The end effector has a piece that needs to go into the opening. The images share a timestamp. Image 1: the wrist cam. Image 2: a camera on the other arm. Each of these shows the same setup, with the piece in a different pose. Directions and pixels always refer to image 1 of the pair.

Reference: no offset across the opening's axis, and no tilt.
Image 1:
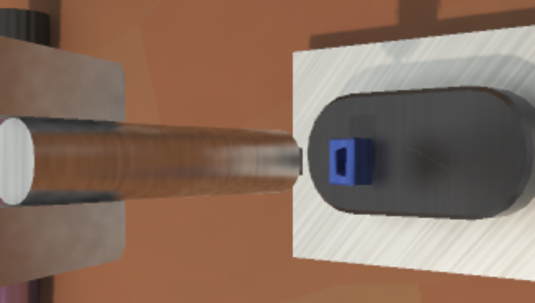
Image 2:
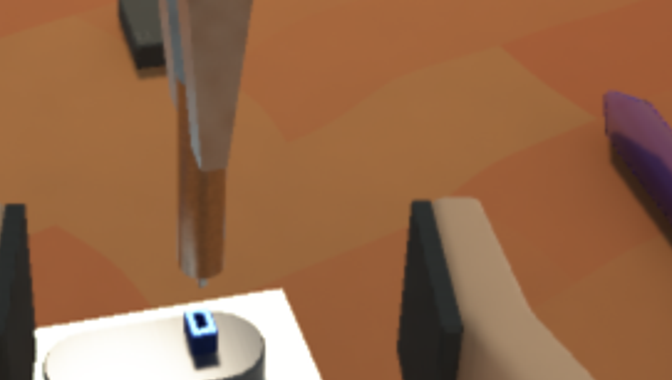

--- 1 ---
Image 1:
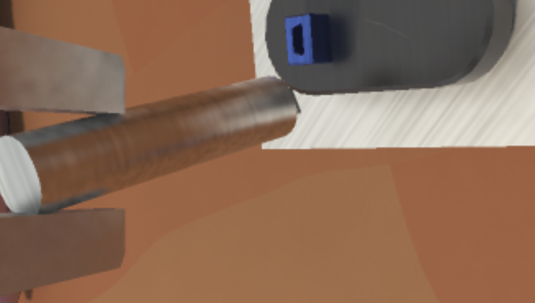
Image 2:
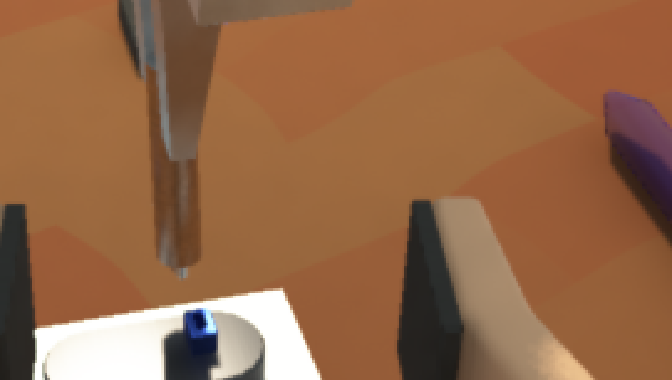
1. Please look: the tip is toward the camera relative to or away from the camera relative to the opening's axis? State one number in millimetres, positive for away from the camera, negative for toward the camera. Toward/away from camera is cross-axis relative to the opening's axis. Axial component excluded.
-2.4

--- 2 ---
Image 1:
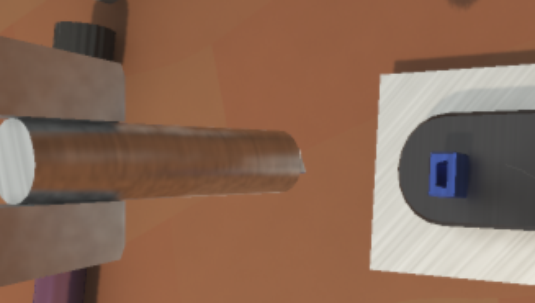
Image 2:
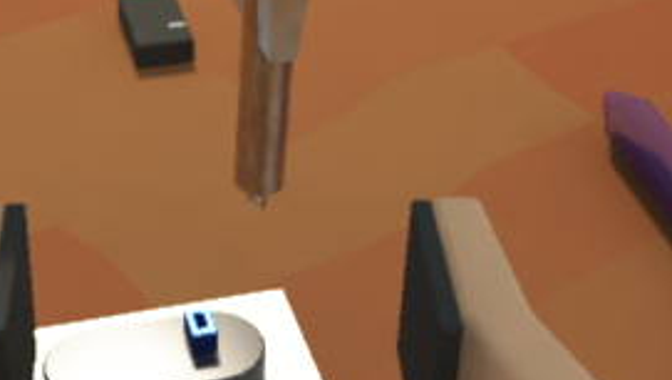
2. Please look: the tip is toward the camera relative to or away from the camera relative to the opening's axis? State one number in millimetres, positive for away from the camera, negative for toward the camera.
11.0

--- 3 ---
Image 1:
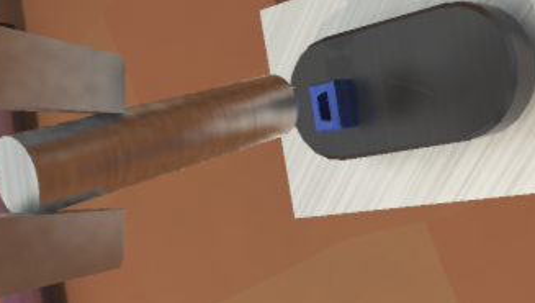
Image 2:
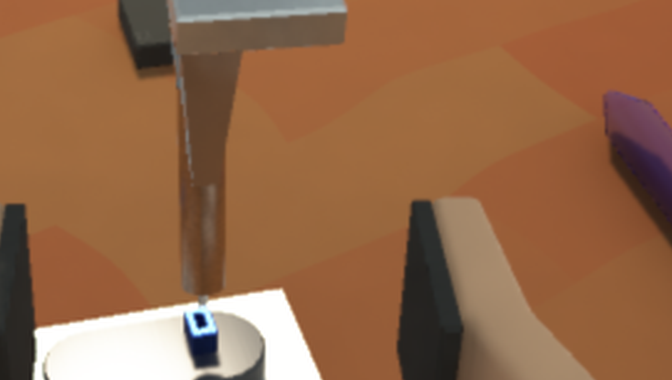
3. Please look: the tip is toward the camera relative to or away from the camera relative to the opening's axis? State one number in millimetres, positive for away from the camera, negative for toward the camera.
0.3

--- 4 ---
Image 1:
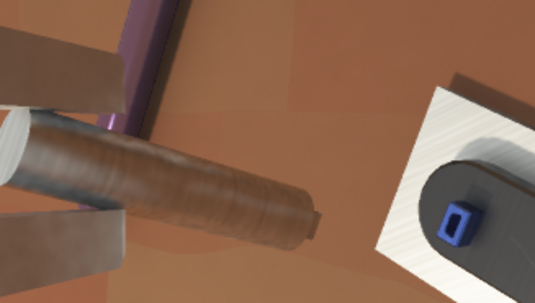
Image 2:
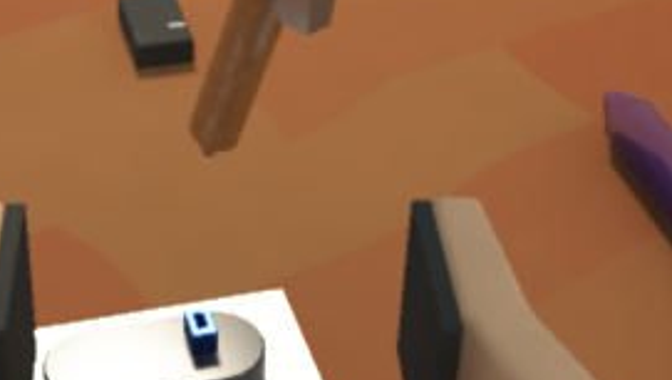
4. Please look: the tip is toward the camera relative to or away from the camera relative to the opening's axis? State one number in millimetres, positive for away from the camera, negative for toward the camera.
-1.5

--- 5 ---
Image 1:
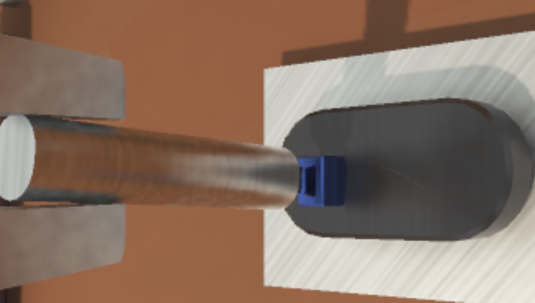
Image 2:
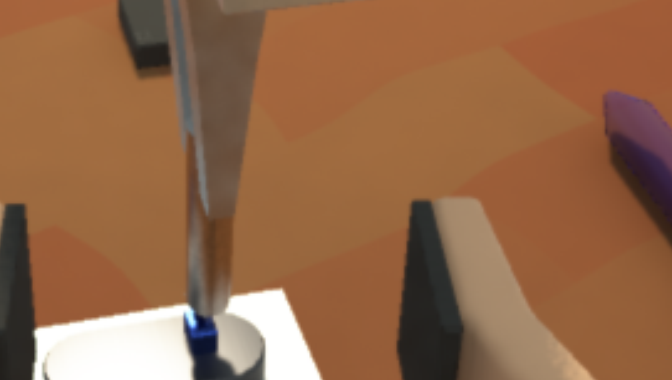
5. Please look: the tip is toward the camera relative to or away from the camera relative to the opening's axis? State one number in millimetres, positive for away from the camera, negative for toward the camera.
1.4
